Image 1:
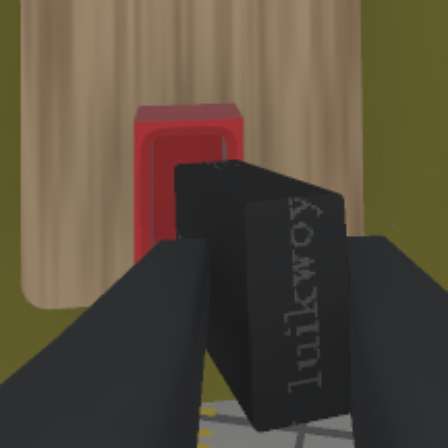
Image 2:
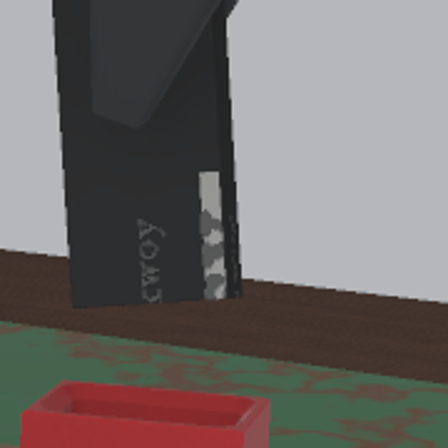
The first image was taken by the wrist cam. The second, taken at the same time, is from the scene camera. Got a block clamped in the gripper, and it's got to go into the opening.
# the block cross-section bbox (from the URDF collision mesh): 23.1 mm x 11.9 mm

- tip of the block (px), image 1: [210, 230]
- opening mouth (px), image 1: [189, 205]
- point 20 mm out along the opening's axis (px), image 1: [192, 242]
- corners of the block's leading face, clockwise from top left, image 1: [173, 164], [240, 158], [246, 297], [177, 307]
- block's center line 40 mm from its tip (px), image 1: [281, 291]
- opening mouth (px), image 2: [148, 404]
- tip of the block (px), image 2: [157, 303]
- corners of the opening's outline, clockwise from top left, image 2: [48, 407], [76, 385], [245, 400], [225, 424]
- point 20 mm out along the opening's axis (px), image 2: [153, 268]
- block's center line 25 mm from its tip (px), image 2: [147, 130]
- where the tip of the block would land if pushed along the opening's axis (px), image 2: [154, 399]
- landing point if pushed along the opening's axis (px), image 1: [206, 205]

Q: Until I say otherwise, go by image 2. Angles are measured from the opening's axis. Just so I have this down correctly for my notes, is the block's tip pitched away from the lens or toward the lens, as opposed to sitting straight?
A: Toward

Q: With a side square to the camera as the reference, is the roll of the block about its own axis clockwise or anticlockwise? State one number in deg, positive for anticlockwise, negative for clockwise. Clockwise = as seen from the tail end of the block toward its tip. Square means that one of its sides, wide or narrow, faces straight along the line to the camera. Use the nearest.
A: -13

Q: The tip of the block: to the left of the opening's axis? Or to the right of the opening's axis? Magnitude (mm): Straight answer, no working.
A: right, 1 mm

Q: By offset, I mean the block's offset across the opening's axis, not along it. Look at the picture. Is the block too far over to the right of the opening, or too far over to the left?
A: right

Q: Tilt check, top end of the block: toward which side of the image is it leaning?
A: Left

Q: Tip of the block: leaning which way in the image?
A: Right

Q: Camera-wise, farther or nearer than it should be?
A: Farther

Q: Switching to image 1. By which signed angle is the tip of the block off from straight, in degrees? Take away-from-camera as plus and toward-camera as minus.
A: +7°

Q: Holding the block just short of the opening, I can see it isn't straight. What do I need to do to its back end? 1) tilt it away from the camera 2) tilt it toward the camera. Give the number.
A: 1

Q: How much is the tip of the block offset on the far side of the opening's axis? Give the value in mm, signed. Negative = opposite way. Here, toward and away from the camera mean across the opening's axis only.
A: 1
